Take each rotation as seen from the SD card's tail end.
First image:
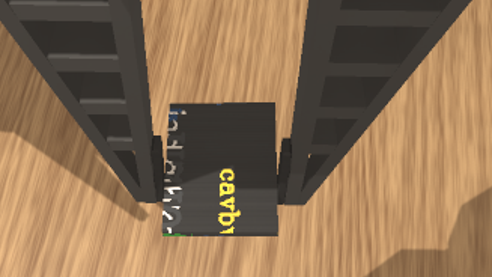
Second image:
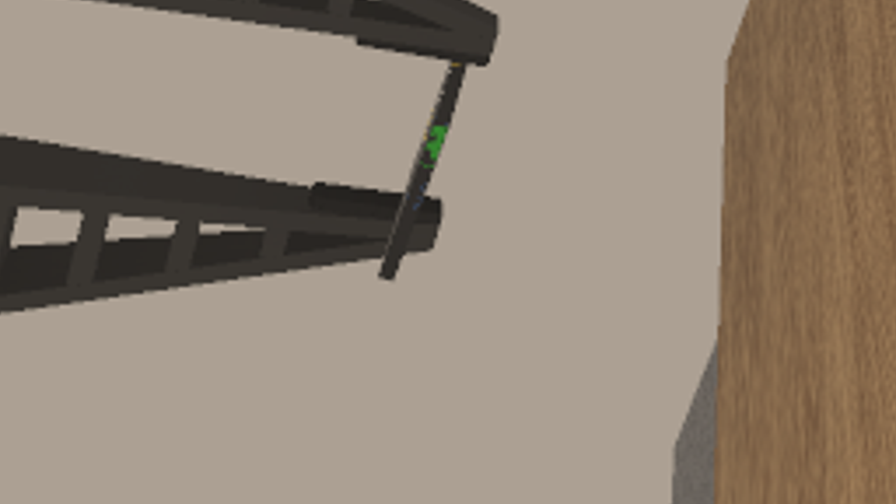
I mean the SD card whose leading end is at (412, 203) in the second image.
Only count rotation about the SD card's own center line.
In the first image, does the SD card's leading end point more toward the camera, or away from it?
Away
